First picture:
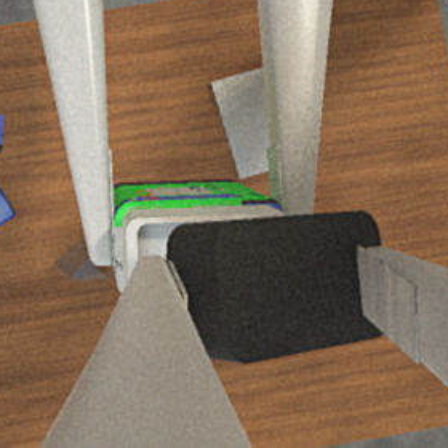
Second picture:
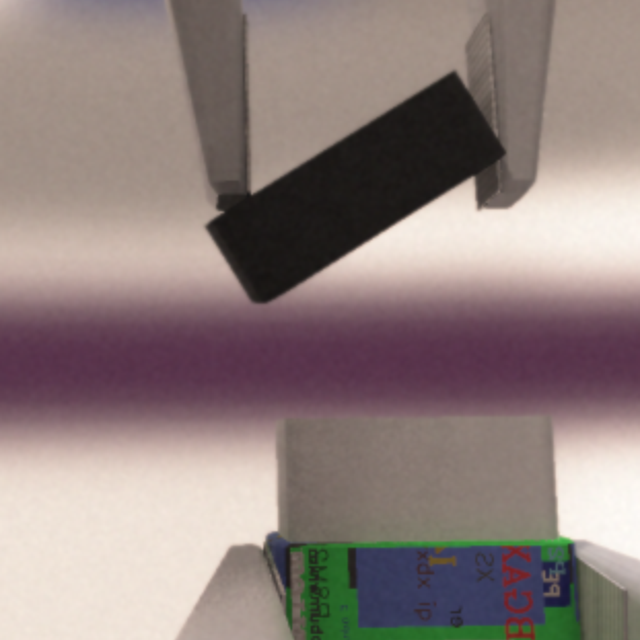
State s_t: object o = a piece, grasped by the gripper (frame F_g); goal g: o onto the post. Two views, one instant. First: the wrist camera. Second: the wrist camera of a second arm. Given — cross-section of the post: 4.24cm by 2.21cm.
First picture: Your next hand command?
Swing the piece's rear end 31 degrees to the left and 8 degrees toward the bottom of the picture, pivoting on its leading end. Shift the piece 4.5 mm to the left and 0.9 mm toward the bottom of the picture. Then slide it straight on.
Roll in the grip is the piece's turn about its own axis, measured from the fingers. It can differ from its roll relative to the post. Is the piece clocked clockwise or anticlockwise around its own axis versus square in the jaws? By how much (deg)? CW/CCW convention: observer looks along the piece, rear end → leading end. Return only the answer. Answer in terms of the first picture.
anticlockwise, 2 degrees
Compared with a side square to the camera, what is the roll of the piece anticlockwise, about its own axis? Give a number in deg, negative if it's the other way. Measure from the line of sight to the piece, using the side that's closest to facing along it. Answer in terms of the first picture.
6
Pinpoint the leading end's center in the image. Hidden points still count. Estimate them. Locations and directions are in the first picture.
[254, 280]
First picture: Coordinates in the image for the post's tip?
[211, 260]
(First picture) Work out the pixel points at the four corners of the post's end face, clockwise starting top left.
[125, 218], [293, 212], [298, 301], [129, 308]
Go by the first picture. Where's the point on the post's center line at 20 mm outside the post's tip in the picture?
[225, 275]
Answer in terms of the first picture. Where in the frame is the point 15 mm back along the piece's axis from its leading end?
[304, 281]
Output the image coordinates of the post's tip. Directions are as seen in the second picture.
[408, 418]
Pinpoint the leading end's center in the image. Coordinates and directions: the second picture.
[374, 231]
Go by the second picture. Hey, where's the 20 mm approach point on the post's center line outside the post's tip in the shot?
[403, 297]
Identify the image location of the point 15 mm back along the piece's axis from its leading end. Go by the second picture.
[327, 155]
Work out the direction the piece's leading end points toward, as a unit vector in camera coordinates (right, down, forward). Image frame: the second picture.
[0.53, 0.85, 0.00]
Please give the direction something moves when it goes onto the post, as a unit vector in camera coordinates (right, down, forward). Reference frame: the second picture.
[0.01, 0.99, -0.16]
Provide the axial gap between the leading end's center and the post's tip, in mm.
31.3 mm
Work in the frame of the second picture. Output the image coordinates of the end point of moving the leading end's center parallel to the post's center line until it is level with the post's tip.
[381, 418]
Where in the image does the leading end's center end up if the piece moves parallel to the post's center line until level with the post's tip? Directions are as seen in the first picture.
[229, 256]
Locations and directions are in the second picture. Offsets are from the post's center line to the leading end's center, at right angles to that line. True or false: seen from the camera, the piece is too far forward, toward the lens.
True
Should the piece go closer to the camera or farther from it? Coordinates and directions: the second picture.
Farther
